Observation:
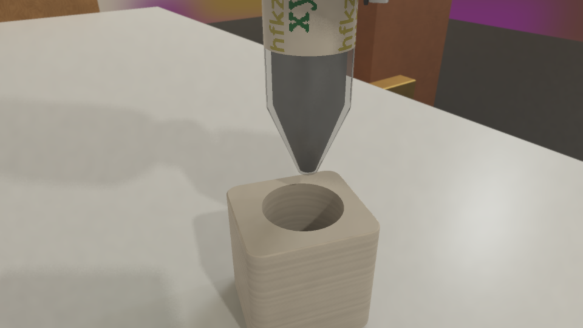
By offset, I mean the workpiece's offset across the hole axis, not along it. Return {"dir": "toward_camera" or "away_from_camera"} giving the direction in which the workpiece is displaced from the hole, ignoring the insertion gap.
{"dir": "away_from_camera"}
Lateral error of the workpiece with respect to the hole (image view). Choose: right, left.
Right
